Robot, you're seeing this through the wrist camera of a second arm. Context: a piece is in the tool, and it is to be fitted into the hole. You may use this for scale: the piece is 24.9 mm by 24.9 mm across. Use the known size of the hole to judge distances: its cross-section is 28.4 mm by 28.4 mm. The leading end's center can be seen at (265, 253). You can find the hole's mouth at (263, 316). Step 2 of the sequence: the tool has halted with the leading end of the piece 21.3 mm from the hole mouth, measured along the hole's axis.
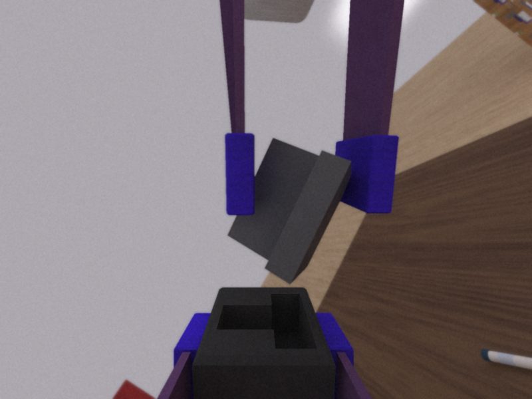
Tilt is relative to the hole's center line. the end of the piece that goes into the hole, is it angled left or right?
left
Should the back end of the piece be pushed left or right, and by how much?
Left, 25°
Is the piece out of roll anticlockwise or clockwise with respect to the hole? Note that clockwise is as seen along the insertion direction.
Clockwise
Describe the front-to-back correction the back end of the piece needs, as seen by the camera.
Leaning toward the camera
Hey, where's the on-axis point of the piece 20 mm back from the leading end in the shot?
(292, 196)
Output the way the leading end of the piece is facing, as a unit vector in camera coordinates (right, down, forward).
[-0.43, 0.90, 0.07]
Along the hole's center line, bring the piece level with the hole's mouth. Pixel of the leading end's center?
(264, 315)
